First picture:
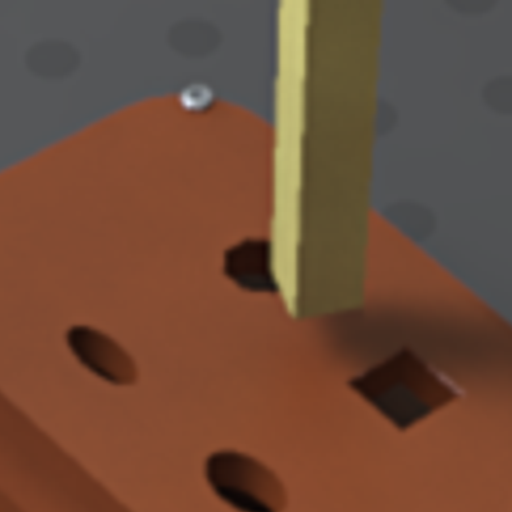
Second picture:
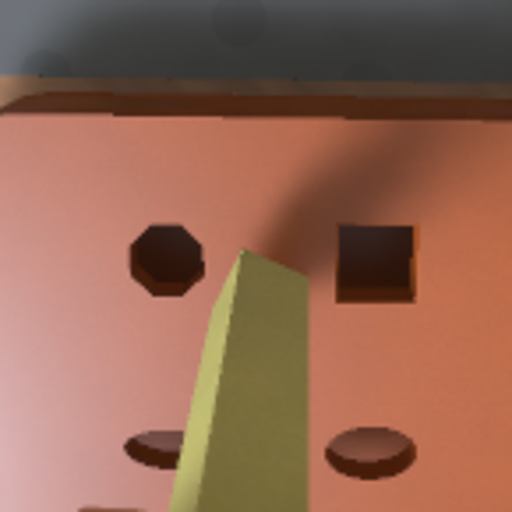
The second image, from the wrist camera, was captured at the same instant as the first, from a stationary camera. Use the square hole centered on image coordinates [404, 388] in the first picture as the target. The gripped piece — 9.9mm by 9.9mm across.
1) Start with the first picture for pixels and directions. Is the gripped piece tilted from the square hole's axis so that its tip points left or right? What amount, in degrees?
3 deg right
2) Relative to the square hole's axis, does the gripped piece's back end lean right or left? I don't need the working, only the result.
Left
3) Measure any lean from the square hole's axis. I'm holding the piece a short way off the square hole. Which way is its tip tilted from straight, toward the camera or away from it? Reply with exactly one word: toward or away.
away
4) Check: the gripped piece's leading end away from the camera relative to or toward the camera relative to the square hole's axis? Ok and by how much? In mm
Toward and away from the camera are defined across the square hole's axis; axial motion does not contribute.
9.1 mm away
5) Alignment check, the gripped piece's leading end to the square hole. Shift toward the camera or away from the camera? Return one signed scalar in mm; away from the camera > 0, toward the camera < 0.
-9.1
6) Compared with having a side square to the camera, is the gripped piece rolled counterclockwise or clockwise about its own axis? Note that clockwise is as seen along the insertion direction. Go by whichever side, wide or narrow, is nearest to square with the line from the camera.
Counterclockwise
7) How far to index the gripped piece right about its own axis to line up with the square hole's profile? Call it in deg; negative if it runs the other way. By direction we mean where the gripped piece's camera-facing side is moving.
24
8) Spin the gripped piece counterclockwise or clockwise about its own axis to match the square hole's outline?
Counterclockwise
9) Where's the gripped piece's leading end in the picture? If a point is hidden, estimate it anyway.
(317, 289)
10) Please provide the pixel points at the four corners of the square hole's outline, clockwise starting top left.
(347, 382), (406, 347), (461, 393), (402, 429)
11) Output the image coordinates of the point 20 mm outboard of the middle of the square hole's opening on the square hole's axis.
(421, 282)
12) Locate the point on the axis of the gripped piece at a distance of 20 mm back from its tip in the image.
(322, 184)
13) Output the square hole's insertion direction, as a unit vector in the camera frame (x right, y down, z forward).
[-0.10, 0.59, 0.80]
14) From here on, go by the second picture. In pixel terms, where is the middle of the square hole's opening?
(377, 264)
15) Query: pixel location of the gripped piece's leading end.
(260, 293)
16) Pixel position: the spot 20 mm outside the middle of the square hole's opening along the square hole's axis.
(388, 305)
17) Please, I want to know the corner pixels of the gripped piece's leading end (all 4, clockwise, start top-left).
(243, 250), (305, 278), (276, 334), (216, 307)
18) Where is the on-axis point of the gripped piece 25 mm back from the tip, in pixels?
(252, 367)
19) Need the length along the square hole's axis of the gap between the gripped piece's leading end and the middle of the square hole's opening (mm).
7.2
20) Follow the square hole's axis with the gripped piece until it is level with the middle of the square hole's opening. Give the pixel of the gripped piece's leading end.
(261, 278)
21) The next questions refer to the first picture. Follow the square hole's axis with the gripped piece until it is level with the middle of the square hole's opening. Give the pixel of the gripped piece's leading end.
(312, 327)
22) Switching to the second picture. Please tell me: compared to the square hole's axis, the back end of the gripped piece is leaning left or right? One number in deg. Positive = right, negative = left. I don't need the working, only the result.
-1
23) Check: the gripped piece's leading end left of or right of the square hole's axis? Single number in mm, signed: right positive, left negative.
-16.5
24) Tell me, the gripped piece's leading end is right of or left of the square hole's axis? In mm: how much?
16.5 mm left
